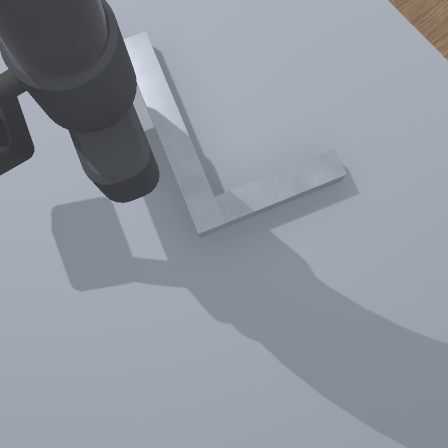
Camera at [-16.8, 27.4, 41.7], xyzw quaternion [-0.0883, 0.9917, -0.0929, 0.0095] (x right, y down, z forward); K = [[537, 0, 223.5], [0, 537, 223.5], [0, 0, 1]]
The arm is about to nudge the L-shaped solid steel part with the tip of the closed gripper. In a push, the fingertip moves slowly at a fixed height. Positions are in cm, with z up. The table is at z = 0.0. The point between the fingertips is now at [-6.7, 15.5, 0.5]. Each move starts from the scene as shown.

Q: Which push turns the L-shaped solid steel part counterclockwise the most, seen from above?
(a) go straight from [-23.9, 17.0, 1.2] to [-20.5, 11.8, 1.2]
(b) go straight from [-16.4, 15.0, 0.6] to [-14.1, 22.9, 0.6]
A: (a)
